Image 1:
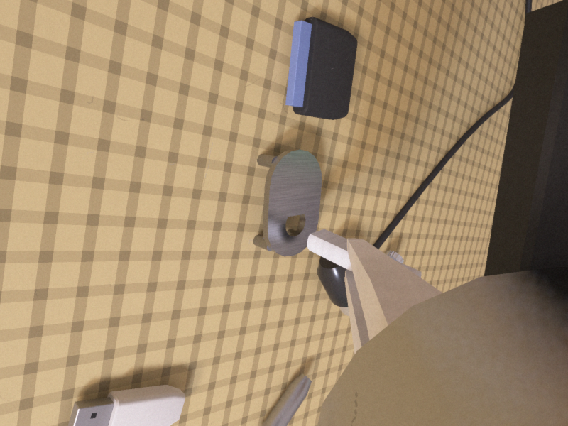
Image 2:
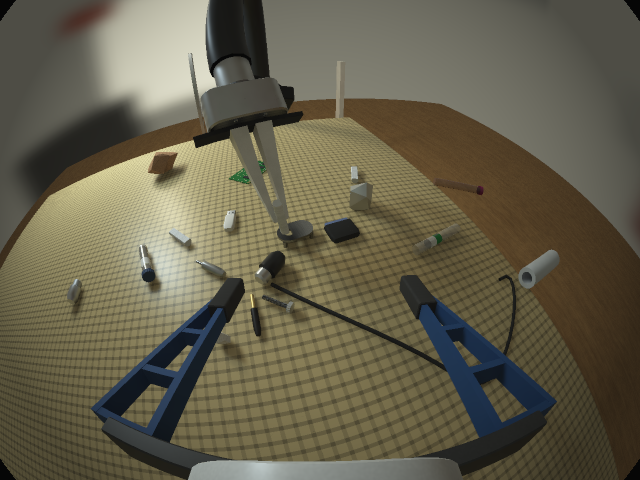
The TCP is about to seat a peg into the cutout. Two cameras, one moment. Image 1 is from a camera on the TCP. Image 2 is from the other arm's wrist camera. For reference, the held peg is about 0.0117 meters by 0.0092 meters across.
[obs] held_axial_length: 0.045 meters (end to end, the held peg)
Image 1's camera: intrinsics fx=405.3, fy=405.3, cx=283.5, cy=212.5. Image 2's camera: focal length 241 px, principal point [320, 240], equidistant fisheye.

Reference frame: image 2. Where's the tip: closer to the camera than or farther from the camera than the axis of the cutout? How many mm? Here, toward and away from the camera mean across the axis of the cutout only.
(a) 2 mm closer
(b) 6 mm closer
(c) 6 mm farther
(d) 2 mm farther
b
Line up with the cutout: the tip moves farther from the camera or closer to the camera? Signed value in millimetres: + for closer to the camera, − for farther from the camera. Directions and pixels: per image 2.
-6
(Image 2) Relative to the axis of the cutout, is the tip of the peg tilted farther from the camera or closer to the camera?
farther
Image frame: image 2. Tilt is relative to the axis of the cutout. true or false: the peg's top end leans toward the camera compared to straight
true
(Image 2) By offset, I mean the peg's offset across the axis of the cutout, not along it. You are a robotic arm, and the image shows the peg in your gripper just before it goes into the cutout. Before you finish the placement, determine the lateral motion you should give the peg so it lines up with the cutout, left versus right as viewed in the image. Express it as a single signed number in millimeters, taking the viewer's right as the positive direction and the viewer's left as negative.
+4 mm
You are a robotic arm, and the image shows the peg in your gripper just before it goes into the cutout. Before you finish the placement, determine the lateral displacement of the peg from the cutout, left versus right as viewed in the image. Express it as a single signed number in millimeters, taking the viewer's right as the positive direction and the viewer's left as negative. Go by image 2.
-4 mm
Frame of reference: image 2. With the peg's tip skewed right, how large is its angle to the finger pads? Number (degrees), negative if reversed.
+7
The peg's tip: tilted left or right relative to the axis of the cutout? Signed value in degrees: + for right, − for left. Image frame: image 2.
+6
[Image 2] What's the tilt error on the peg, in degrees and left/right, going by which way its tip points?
6° right
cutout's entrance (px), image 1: [295, 223]
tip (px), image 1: [316, 238]
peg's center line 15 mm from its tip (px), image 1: [344, 251]
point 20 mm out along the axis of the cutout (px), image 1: [330, 234]
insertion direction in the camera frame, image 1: [-0.67, -0.21, 0.71]
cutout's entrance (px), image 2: [289, 232]
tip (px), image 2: [285, 230]
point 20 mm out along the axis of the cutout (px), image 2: [287, 219]
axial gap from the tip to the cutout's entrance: 8 mm
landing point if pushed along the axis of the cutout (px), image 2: [286, 235]
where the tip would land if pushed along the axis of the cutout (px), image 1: [302, 233]
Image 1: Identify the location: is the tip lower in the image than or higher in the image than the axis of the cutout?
lower
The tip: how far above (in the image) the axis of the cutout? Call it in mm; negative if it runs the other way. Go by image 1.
-3
